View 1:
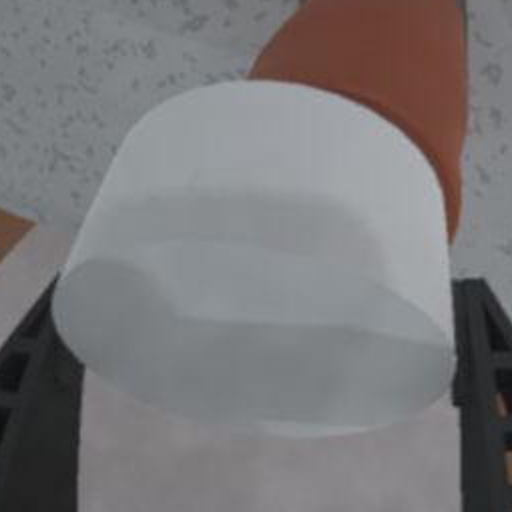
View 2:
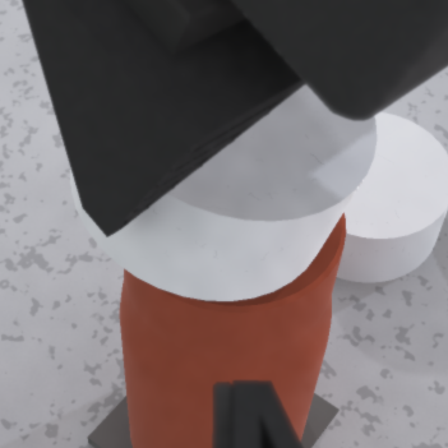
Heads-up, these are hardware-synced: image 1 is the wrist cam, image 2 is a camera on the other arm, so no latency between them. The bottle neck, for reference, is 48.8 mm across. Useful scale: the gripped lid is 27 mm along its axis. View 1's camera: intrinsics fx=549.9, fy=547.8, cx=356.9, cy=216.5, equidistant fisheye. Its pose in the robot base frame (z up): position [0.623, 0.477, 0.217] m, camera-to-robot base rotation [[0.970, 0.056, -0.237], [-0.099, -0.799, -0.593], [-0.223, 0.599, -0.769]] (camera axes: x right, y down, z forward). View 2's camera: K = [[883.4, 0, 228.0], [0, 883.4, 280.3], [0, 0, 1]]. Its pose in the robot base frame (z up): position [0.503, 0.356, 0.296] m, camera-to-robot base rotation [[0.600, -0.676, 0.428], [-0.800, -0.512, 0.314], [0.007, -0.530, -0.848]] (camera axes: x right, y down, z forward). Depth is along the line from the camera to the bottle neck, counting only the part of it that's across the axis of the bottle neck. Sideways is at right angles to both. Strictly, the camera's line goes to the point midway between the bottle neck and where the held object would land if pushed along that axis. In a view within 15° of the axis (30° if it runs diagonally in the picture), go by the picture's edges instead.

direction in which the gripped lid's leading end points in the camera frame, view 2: [-0.26, 0.52, 0.81]
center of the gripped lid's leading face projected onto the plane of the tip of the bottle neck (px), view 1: [289, 185]
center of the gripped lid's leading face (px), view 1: [274, 219]
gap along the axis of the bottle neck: 9.9 mm
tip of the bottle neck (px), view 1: [321, 208]
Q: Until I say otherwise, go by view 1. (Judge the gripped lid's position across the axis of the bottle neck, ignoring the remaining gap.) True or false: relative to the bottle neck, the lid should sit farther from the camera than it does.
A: True
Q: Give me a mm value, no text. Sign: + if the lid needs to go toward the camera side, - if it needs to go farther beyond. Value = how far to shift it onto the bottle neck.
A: -2.1
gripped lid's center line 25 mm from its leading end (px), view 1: [249, 359]
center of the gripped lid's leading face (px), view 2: [202, 188]
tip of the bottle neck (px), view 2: [234, 215]
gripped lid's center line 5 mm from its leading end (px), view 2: [208, 172]
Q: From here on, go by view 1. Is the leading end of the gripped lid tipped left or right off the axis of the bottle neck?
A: left
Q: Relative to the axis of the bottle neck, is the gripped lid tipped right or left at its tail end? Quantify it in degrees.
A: right, 10°
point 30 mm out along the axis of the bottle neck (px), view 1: [278, 337]
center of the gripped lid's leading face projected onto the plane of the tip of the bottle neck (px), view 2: [201, 218]
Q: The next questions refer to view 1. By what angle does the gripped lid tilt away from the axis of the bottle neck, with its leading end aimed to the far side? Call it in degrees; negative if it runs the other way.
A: -8
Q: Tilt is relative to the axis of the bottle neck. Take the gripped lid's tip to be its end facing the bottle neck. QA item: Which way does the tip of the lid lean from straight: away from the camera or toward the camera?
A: The tip leans 8° toward the camera.
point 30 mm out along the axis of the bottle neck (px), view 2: [243, 113]
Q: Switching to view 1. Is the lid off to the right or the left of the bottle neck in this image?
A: The left
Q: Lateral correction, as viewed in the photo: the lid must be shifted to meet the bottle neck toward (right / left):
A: Right
